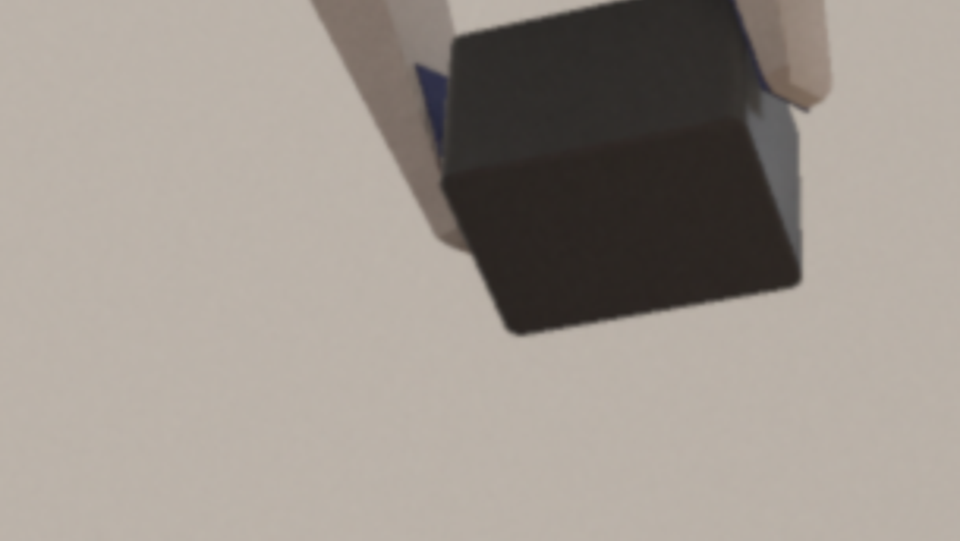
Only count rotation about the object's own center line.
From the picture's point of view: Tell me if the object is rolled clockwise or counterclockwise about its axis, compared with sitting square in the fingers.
clockwise
